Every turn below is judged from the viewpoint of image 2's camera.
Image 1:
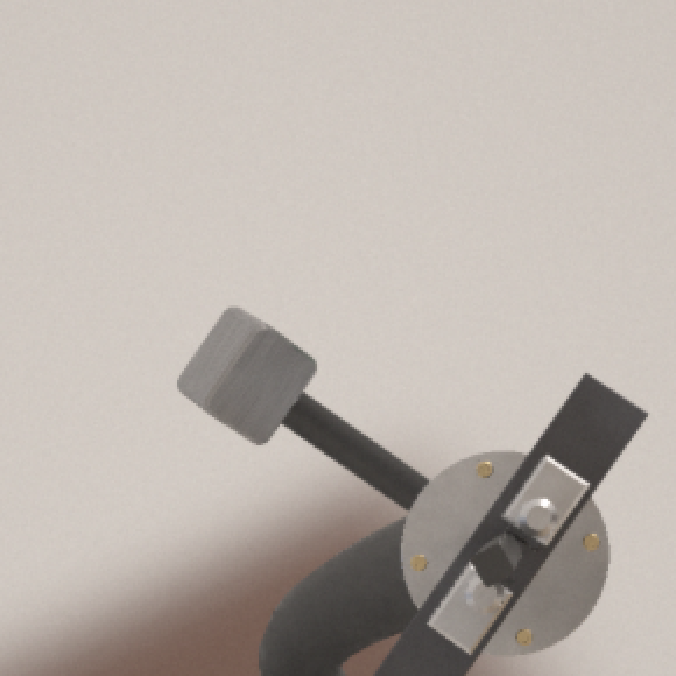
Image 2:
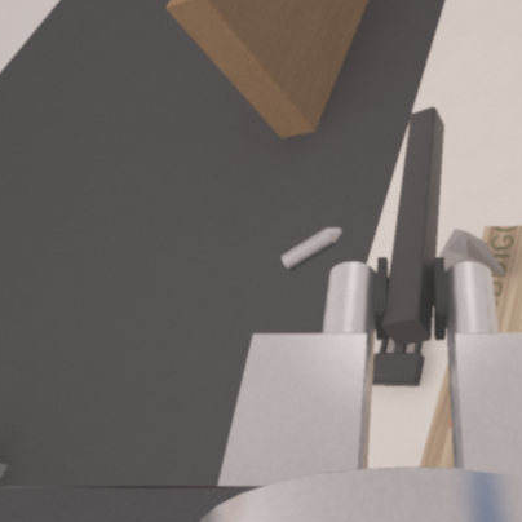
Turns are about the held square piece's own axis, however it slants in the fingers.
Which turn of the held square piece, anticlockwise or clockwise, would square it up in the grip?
clockwise

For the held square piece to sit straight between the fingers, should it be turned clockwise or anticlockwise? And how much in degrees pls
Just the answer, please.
clockwise, 25°
